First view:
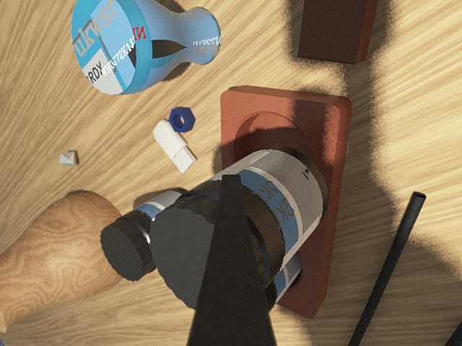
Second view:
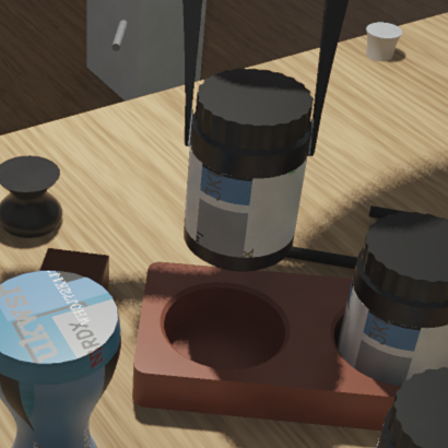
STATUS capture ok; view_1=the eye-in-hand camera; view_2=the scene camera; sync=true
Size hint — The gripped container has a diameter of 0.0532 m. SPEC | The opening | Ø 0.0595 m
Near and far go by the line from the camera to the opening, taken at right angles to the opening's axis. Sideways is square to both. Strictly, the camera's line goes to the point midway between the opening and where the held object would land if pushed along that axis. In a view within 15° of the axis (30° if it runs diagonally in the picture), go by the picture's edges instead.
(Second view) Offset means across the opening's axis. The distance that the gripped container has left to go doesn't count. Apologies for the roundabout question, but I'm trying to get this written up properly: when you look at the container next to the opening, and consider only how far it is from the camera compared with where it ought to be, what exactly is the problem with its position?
It's too far from the camera
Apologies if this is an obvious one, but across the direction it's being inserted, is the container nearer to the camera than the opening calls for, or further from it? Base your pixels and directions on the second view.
further
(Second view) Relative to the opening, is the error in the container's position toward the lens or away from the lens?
Away from the lens
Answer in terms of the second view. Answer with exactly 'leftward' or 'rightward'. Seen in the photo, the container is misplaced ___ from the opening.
rightward
